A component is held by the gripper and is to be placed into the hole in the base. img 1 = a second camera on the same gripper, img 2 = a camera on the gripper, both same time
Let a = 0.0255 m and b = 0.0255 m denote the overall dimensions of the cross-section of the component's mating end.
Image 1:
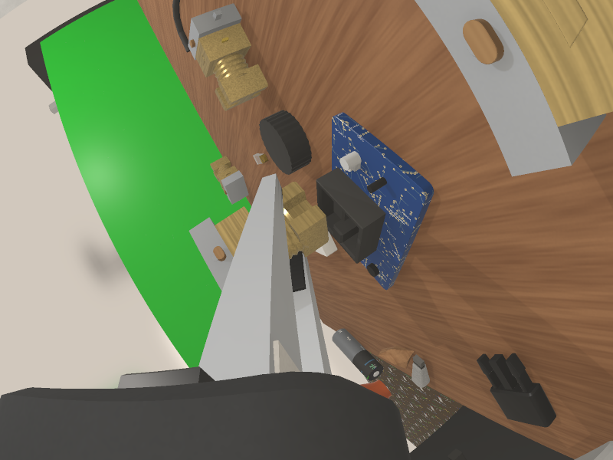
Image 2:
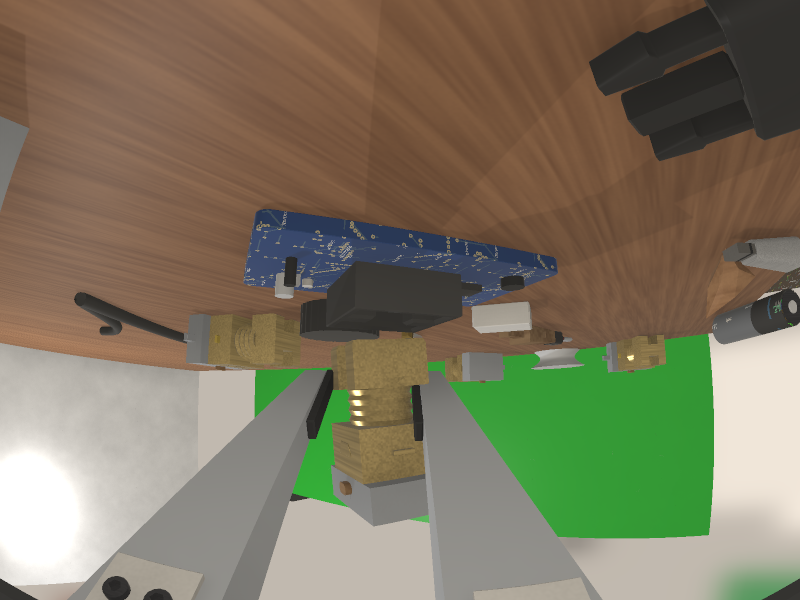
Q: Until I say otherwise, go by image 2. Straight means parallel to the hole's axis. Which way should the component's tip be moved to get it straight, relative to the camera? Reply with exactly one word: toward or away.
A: away
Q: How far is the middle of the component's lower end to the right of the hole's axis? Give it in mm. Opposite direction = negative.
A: -4.6
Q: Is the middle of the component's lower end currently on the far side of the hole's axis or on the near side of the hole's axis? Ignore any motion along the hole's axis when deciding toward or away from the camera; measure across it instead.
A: far side
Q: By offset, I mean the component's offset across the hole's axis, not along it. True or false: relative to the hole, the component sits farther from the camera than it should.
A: True
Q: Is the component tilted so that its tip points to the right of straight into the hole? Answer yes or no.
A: no
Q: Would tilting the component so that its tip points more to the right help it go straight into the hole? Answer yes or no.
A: yes
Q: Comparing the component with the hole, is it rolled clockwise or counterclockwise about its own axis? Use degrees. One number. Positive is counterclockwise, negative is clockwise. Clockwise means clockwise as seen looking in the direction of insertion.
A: -1
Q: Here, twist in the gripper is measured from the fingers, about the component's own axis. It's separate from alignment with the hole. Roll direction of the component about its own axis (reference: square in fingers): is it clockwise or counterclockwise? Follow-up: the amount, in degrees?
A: 25 degrees clockwise
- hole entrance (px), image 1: [337, 223]
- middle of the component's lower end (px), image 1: [313, 211]
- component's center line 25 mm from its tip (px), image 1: [271, 239]
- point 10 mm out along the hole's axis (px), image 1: [320, 234]
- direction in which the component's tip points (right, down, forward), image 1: [0.82, -0.55, 0.19]
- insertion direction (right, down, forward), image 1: [0.82, -0.51, 0.26]
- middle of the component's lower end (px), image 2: [375, 343]
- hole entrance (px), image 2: [389, 322]
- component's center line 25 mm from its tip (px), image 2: [380, 415]
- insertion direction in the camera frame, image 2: [0.00, -0.97, 0.23]
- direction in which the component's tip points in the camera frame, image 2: [-0.08, -0.98, 0.19]
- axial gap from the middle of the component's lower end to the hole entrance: 5.1 mm
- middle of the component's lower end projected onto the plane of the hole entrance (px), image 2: [375, 328]
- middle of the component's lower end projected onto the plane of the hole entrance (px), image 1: [321, 206]
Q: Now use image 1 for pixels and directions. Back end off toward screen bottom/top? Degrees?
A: Toward screen bottom, 2°
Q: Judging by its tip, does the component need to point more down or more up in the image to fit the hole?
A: down
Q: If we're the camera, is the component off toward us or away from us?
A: away from us
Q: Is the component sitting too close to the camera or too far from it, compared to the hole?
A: Too far
